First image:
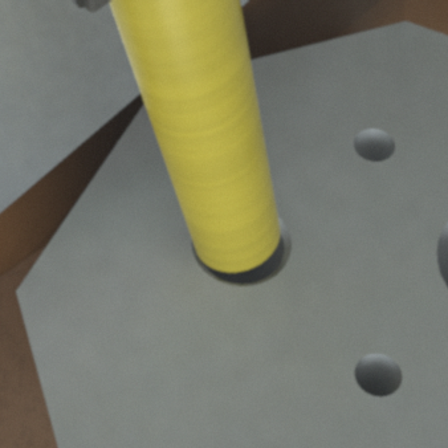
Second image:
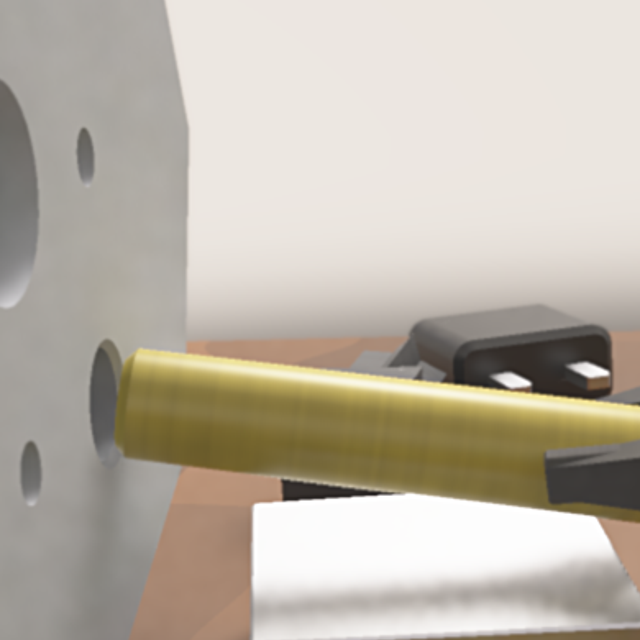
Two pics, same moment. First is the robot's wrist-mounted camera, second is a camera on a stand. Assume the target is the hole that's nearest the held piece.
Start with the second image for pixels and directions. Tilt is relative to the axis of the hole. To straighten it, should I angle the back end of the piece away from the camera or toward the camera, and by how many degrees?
Toward the camera, 11 degrees
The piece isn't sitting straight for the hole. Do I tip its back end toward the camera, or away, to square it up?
Toward
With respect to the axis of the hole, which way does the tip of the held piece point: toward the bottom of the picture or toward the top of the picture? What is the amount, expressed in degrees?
8 degrees up
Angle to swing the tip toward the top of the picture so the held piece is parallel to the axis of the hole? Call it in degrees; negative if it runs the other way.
-8
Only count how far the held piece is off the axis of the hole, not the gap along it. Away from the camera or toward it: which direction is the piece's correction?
Toward the camera.
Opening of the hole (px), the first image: [241, 242]
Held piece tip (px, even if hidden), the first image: [238, 240]
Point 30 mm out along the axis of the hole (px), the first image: [253, 157]
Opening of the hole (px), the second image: [109, 404]
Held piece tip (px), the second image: [121, 402]
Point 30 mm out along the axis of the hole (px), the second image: [275, 400]
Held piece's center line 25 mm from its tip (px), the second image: [261, 419]
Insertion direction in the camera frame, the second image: [-0.94, 0.02, 0.35]
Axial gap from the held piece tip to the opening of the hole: 2.0 mm
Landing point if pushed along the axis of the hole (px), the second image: [110, 402]
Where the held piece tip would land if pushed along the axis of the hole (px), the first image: [237, 245]
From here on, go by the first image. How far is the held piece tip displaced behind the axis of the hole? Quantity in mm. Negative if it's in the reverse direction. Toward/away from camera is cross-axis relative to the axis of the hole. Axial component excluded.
-0.9
